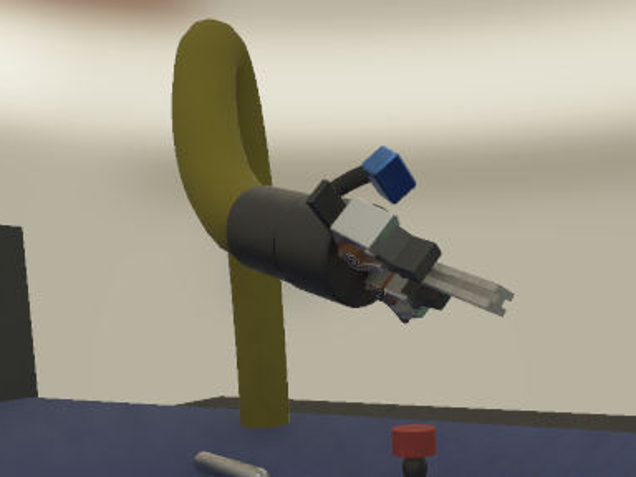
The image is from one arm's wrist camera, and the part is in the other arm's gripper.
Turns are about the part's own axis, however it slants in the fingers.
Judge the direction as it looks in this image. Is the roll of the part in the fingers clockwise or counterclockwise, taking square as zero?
Counterclockwise

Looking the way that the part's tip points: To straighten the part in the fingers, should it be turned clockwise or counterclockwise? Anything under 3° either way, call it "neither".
Counterclockwise
